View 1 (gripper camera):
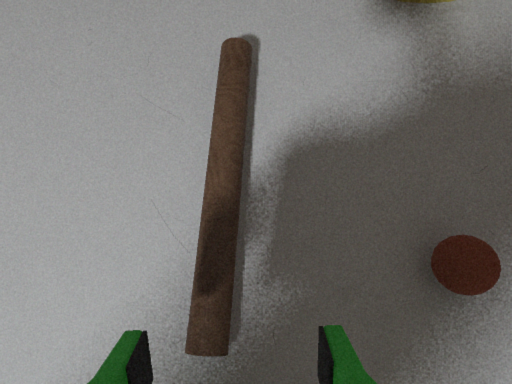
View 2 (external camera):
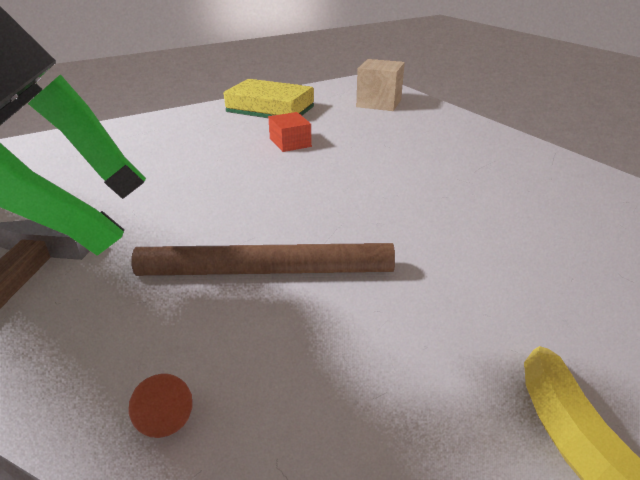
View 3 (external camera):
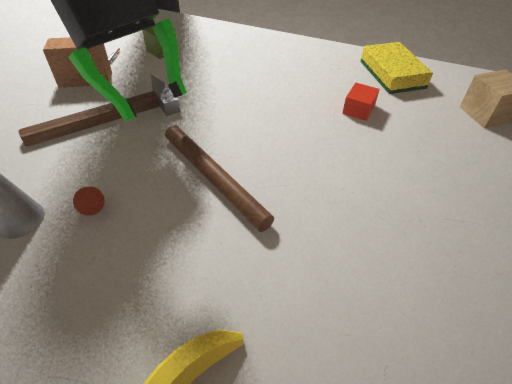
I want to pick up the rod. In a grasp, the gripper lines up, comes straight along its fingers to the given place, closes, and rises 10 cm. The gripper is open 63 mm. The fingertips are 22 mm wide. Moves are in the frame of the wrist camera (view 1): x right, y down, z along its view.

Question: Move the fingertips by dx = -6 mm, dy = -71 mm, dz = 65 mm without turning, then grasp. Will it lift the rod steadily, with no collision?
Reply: No

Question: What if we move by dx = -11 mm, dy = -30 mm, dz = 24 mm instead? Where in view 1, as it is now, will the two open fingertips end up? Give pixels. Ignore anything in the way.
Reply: (142, 262) and (282, 259)

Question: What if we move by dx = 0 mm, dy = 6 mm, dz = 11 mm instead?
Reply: (158, 356) and (313, 352)

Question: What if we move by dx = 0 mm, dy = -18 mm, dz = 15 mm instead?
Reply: (161, 294) and (311, 290)

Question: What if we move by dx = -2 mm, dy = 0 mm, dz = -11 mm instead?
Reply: (133, 370) and (316, 365)

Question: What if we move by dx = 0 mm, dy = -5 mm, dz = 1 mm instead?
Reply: (151, 341) and (317, 337)

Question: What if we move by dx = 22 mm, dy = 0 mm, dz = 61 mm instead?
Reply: (224, 301) and (336, 298)
